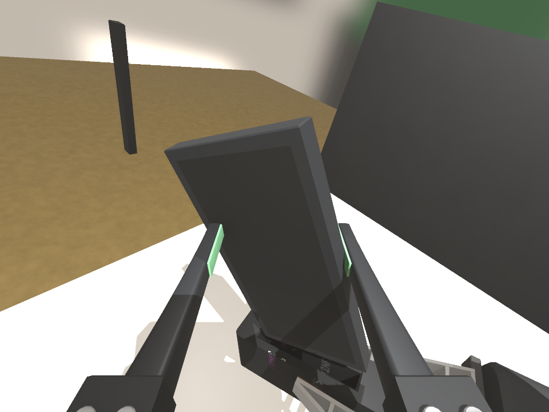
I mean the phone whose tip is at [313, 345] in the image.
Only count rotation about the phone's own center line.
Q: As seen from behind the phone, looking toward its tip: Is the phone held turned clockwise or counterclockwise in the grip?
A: clockwise
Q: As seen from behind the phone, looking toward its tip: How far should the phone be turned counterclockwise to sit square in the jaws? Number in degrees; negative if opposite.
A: 29
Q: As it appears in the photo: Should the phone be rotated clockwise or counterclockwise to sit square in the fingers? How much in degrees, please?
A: 29° counterclockwise
